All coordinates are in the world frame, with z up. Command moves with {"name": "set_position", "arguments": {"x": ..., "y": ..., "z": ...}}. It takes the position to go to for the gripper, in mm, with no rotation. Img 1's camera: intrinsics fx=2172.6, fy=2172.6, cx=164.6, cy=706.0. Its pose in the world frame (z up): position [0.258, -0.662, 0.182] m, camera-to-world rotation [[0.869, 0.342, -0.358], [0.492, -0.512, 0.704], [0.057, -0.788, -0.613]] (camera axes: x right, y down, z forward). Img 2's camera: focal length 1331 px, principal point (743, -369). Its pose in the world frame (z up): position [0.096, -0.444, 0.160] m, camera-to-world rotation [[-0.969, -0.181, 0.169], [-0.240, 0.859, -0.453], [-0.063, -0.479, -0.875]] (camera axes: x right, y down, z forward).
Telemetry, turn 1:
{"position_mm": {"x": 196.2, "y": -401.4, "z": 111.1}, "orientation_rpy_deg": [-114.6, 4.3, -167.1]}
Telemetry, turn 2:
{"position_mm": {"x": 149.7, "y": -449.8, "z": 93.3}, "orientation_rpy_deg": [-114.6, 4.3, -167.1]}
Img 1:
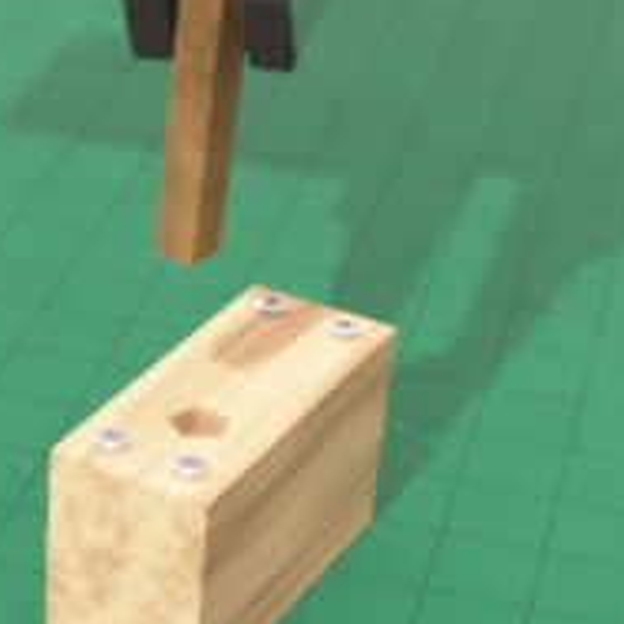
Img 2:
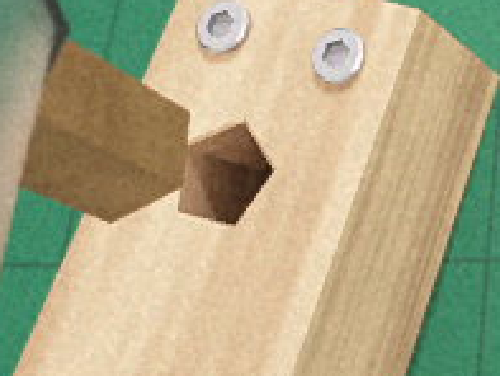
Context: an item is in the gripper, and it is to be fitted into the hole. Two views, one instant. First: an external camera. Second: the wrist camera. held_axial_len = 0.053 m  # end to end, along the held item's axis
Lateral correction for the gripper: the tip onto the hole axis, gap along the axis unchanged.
{"name": "set_position", "arguments": {"x": 153.9, "y": -450.4, "z": 93.3}}
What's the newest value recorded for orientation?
[-114.6, 4.3, -167.1]
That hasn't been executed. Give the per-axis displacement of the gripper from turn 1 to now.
{"x": -46.5, "y": -48.4, "z": -17.8}
